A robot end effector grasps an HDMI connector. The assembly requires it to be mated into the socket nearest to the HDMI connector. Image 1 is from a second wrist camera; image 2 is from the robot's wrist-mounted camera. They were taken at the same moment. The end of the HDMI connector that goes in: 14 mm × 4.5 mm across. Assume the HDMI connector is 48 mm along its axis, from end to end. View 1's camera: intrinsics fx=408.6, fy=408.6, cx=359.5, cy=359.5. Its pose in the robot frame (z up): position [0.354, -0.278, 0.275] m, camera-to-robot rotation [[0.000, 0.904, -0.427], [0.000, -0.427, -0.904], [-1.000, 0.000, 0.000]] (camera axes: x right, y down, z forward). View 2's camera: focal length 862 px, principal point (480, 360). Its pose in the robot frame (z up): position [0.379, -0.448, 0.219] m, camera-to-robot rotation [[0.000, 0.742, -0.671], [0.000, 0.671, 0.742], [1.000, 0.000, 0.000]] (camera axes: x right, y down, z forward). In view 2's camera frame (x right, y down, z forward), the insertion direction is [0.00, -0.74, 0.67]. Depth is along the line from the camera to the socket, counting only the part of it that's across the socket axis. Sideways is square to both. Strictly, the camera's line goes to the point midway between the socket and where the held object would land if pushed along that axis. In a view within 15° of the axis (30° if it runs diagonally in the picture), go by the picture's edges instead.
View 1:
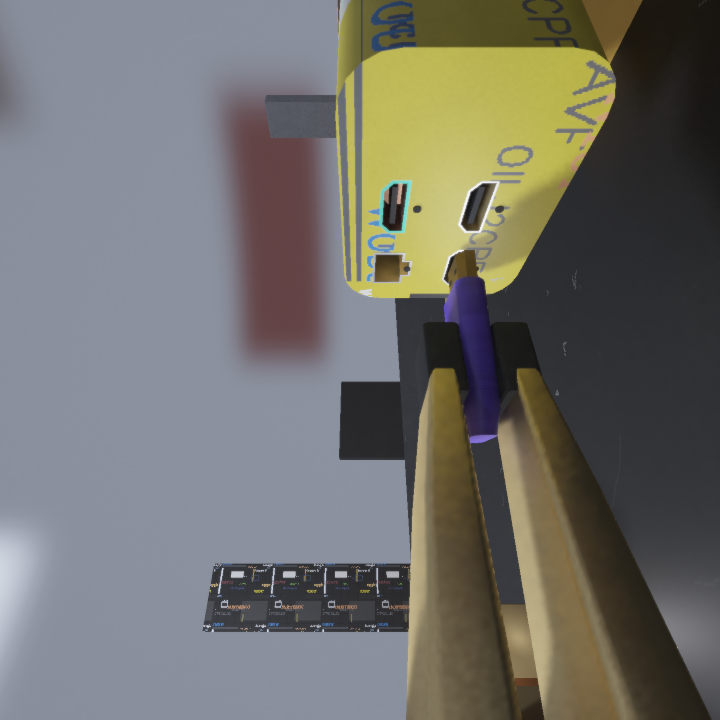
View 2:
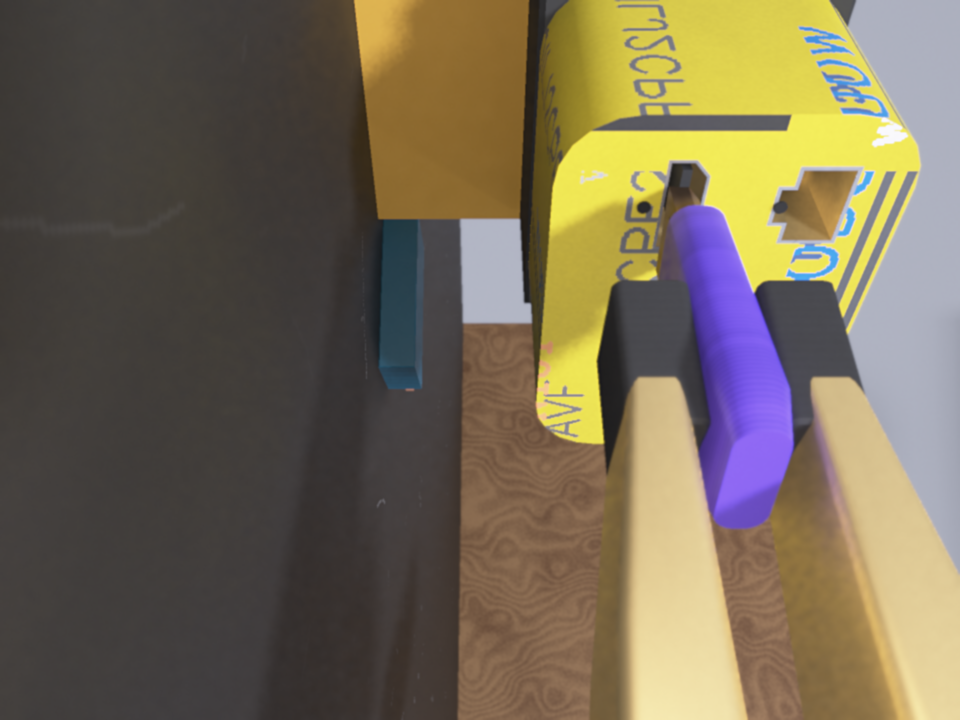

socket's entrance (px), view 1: (456, 268)
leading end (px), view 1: (459, 263)
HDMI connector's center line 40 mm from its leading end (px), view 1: (474, 407)
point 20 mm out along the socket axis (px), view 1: (463, 330)
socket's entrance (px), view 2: (681, 206)
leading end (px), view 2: (677, 229)
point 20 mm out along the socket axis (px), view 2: (706, 305)
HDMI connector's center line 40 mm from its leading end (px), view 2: (735, 428)
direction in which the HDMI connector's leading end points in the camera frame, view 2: [0.01, -0.66, 0.75]
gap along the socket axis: 1 mm
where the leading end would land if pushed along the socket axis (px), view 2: (676, 224)
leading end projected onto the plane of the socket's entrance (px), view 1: (459, 261)
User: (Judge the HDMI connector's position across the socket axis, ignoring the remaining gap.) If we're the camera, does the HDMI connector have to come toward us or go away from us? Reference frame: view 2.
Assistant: toward us
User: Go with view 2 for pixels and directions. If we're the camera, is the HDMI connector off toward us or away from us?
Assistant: away from us
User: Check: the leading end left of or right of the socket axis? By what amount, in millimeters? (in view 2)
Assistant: left, 1 mm
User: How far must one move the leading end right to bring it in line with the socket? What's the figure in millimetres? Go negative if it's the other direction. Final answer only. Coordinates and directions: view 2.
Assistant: 1
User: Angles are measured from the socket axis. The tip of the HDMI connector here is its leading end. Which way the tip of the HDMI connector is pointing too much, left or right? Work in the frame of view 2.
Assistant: It points too much to the left.
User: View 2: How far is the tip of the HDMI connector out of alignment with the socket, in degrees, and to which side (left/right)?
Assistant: 2 degrees, left
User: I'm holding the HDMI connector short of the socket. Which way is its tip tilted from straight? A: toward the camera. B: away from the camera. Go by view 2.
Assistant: B
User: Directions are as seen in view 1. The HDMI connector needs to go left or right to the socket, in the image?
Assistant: Left
